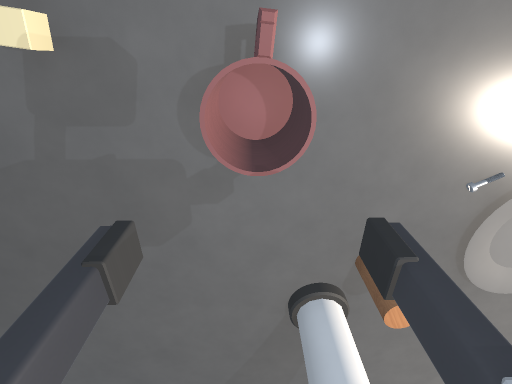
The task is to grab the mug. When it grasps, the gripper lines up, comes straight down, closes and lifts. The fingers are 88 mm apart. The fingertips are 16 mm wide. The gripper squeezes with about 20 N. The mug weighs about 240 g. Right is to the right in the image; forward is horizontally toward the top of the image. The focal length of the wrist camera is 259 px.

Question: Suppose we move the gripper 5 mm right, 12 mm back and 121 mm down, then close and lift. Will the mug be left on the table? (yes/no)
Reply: yes

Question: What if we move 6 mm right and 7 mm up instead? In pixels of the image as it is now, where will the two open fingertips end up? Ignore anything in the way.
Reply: (149, 251) and (385, 247)

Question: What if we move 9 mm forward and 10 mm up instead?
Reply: (122, 237) and (378, 233)
